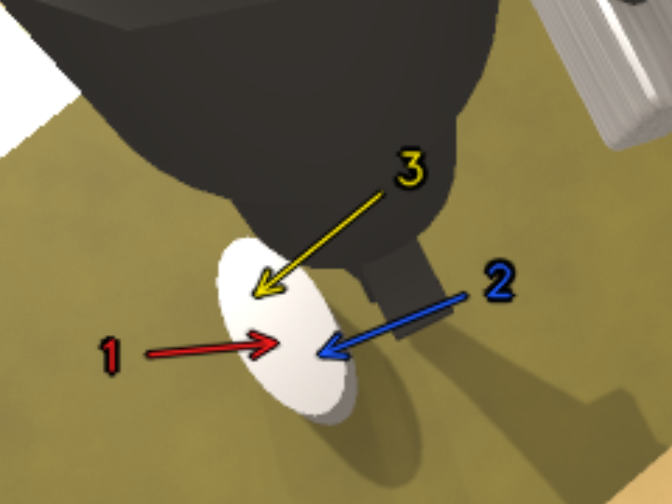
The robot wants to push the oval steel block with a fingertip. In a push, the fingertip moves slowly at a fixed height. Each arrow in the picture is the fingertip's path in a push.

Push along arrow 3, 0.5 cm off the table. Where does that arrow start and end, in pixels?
From [380, 194] to [257, 294]

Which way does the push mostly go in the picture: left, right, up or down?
left

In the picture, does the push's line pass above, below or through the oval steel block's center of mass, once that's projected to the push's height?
Above it

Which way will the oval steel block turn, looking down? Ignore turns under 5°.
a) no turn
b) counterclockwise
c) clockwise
b
